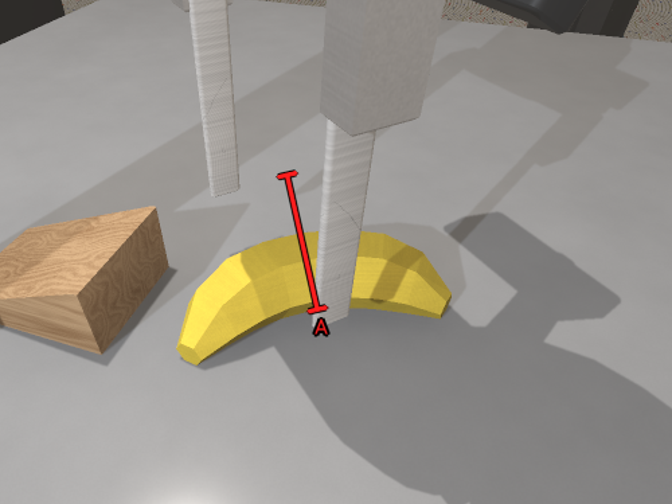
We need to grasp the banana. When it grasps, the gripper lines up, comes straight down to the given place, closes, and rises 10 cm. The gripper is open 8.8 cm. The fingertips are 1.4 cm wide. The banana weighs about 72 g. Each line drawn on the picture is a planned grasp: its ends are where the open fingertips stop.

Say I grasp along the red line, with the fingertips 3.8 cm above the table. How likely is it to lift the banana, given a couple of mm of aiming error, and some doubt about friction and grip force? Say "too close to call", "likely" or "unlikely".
unlikely
